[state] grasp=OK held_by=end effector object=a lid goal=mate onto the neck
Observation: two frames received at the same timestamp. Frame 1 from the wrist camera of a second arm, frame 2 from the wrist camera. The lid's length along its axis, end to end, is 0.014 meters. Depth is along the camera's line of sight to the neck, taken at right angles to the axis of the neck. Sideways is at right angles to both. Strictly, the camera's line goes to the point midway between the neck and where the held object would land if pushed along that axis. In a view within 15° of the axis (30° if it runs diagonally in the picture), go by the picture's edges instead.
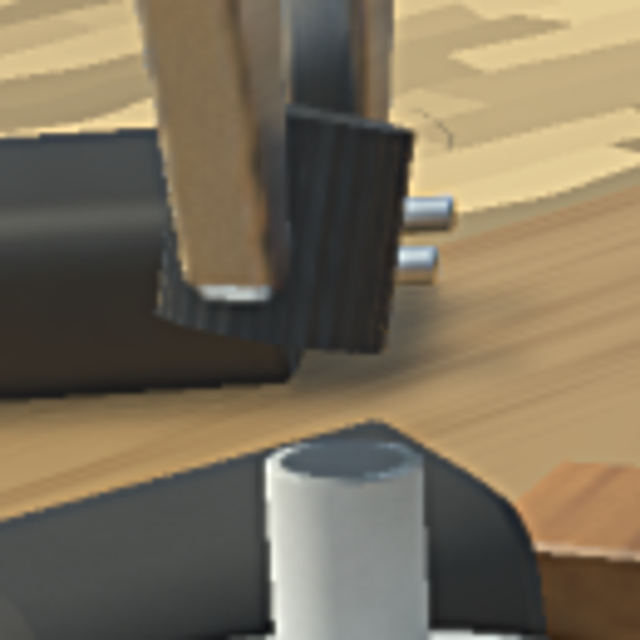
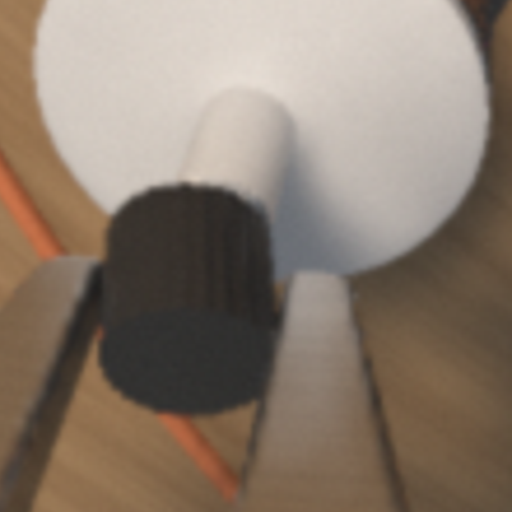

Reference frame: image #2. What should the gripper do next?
Tilt the lid's tail end 13° left and 4° to the near side, pivoting on its leading end. Move the lid 2.0 mm right and 3.8 mm to the far side. Then slide it straight on.
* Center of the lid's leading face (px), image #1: (271, 331)
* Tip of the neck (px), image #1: (343, 460)
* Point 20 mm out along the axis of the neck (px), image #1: (327, 156)
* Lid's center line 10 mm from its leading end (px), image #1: (292, 177)
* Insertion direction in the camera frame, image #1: [-0.01, 0.91, 0.41]
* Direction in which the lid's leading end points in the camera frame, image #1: [-0.17, 0.96, 0.24]
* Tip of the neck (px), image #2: (218, 220)
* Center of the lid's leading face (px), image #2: (188, 241)
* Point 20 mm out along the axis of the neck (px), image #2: (173, 362)
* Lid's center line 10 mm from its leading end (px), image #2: (189, 326)
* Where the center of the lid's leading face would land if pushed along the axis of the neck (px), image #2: (207, 185)
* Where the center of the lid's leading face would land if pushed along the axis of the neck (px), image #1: (279, 459)
